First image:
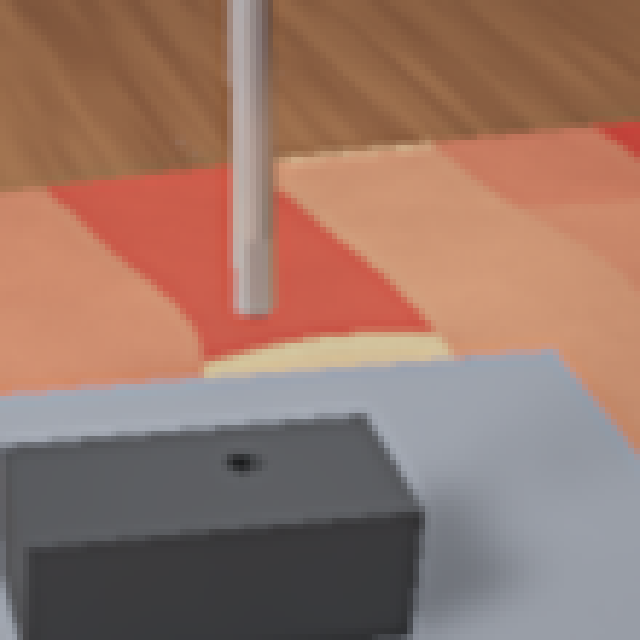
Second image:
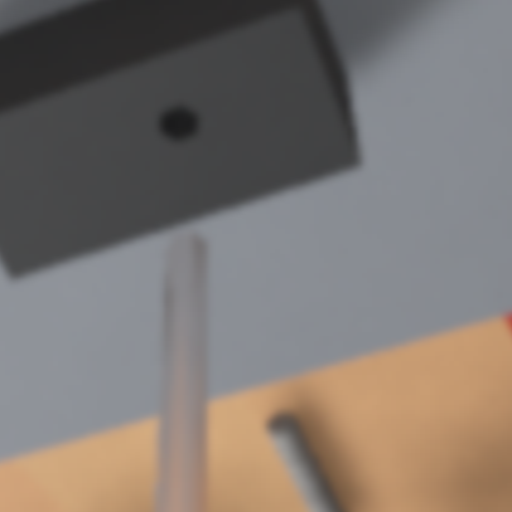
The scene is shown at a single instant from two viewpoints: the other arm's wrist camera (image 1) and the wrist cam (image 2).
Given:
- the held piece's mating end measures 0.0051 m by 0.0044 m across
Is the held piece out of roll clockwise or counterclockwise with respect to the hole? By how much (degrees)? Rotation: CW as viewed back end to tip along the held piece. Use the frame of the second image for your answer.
Hard to tell from this view: somewhere between 31° clockwise and 2° counterclockwise. A closer look or another angle would help.
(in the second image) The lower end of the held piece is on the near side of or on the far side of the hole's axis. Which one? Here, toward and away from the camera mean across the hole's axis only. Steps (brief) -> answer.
The second image: tip at [187, 246], hole at [178, 123]
The first image: tip at [255, 310], hole at [245, 462]
Let g be the gap along the axis, d the offset away from the second image's camera, and s the offset to the right in the second image
s ≈ 0.7 mm
In the second image it looks 14.1 mm out along the axis: 0.58 g + 0.82 d = 14.1
In the first image it looks 18.4 mm out along the axis: 0.87 g - 0.5 d - 0.04 s = 18.4
Solving: g = 22.1 mm, d = 1.6 mm
Answer: far side
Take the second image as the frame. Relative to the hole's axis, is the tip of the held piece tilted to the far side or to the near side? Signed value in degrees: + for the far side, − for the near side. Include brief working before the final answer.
If it were straight, the held piece would be seen about 39° from end-on
It's seen about 37° from end-on
Its back end leans 39 - 37 = 2° to the near side, so its tip points to the far side
Answer: 2
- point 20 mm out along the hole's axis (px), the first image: [250, 319]
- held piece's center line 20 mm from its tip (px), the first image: [254, 152]
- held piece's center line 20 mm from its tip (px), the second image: [184, 360]
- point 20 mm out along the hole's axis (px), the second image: [181, 224]
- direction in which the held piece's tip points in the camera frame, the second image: [0.06, -0.67, 0.74]
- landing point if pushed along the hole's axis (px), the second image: [184, 134]
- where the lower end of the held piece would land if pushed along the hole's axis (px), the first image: [248, 469]
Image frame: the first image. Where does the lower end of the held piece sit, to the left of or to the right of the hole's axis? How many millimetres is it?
0.5 mm right
